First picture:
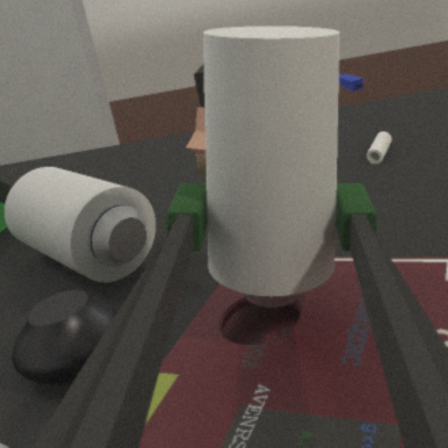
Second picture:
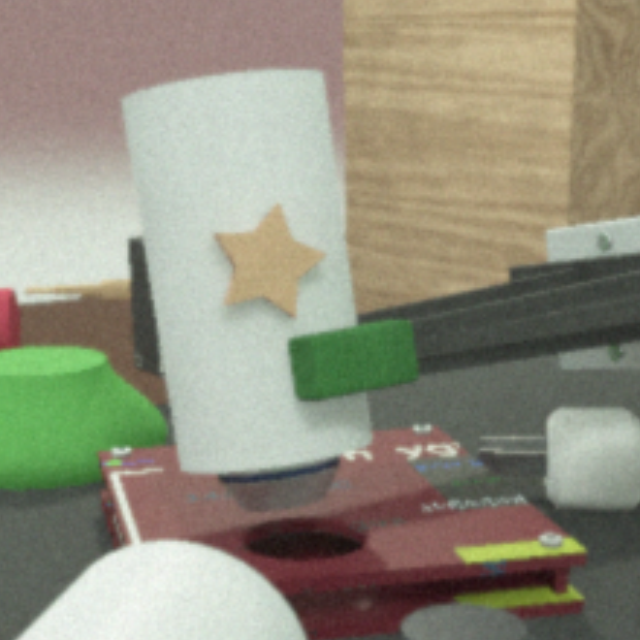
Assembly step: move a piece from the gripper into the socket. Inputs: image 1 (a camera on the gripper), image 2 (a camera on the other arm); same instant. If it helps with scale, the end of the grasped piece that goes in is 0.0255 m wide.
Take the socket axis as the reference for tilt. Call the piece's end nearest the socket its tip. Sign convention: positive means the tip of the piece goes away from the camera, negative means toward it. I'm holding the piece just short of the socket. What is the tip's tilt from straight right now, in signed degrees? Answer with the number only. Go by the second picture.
-9

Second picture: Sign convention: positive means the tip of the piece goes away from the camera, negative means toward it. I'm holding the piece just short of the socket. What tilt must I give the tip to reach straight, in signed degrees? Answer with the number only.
9

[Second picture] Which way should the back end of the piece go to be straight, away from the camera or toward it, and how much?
Toward the camera, 9 degrees.

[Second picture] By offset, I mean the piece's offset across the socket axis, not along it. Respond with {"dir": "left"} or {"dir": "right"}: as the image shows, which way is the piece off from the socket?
{"dir": "left"}

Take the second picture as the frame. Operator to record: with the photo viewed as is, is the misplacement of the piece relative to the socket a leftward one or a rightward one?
Leftward

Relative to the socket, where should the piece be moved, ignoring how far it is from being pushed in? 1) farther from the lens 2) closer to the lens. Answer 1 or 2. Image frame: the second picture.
2

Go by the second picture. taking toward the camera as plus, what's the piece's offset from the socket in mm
-3 mm

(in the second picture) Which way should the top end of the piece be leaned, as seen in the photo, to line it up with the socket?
Right

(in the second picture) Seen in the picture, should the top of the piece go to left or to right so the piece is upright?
right

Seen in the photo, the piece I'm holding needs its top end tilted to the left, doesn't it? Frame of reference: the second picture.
No
